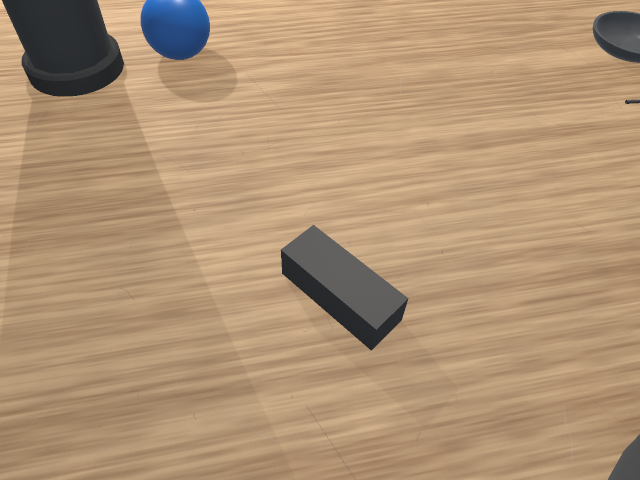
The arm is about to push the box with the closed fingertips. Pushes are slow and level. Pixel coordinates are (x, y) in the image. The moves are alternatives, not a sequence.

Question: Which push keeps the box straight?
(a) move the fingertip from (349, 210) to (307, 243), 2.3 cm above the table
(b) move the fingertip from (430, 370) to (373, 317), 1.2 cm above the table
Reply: (b)
